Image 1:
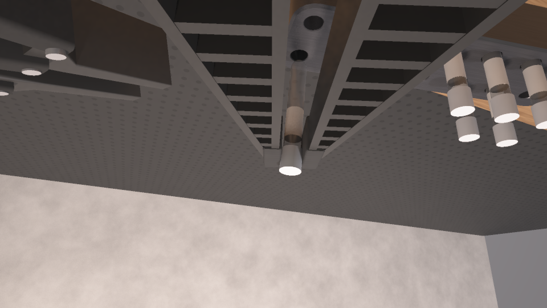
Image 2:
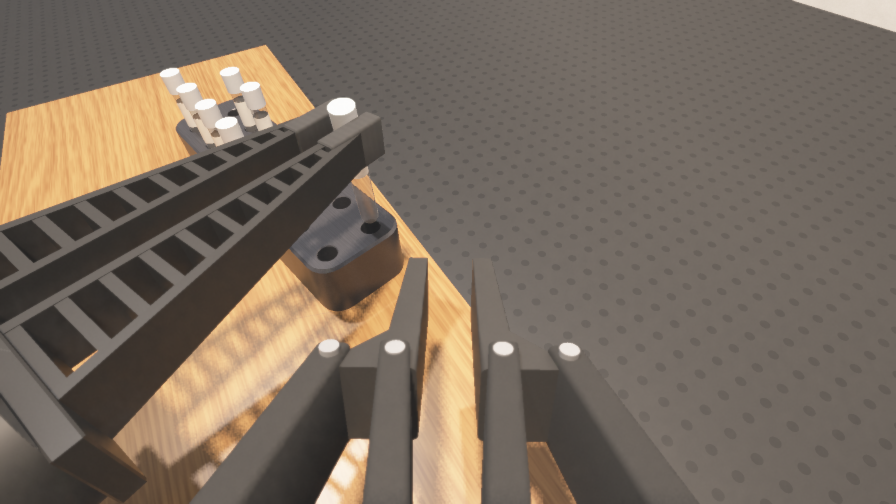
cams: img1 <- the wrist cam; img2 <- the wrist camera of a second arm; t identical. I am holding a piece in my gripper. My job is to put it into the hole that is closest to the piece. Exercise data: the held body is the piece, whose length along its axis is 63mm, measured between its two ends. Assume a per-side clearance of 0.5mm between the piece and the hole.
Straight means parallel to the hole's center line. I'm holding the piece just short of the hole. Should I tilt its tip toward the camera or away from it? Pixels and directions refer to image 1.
Toward the camera.
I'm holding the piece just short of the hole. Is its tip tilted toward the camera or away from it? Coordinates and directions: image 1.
Away from the camera.
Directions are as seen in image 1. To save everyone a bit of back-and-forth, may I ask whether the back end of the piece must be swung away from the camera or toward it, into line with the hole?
Away
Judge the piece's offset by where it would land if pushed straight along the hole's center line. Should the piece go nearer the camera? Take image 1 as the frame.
Yes
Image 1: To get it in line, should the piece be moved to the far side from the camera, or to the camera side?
To the camera side, 1.4 mm.
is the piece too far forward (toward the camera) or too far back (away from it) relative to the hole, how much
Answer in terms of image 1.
too far back, 1.4 mm
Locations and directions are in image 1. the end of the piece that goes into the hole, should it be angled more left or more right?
left
